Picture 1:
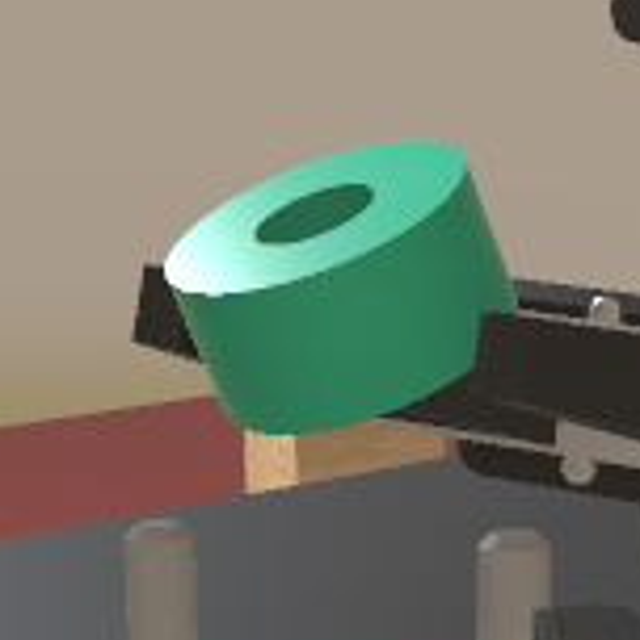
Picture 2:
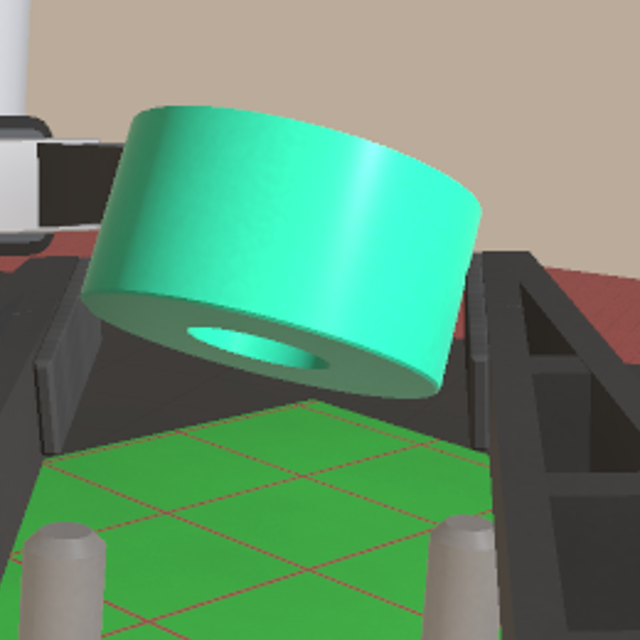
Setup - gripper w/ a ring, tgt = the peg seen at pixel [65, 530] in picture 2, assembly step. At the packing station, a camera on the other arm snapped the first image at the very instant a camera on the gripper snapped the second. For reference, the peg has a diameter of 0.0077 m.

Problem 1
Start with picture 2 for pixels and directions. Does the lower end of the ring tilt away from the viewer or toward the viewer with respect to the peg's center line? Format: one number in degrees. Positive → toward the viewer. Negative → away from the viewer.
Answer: 22

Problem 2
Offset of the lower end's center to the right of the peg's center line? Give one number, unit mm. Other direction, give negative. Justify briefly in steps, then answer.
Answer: Lower end at (259, 348), peg at (65, 530)
Gap along the axis ≈ 18.7 mm
Pushed straight on, it lands at (245, 543)
Its miss has a component of 180.6 px to the right
Scale that way ≈ 10.74 px/mm
Offset = 180.6 / 10.74 = 16.8 mm
So: 16.8

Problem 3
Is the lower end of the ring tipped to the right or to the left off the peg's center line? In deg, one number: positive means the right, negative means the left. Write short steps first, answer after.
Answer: Lower end at (259, 348)
10 mm back along its center line: (286, 246)
If it were straight, that would be at (266, 242)
The difference has a component of 22.3 px to the right
At about 10.74 px/mm, that's 22.3 / 10.74 = 2.1 mm
Its tail end leans asin(2.1 / 10) = 12° that way, so its lower end points to the left
So: -12
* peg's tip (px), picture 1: (513, 532)
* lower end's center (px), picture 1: (370, 353)
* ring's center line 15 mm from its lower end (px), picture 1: (322, 234)
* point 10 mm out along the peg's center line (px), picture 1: (512, 441)
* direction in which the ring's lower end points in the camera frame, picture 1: [0.36, 0.85, 0.39]
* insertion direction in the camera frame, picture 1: [0.02, 0.99, 0.15]
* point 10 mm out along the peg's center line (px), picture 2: (71, 427)
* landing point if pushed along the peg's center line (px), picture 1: (373, 521)

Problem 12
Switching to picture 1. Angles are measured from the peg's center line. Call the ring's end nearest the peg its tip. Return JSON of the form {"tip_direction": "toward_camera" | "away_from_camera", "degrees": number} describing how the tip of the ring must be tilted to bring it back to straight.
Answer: {"tip_direction": "toward_camera", "degrees": 17}

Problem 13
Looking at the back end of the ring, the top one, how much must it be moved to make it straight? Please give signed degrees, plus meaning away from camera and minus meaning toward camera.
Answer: +17°

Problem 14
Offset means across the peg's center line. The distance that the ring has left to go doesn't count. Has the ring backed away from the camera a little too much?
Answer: Yes

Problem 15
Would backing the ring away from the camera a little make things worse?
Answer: Yes
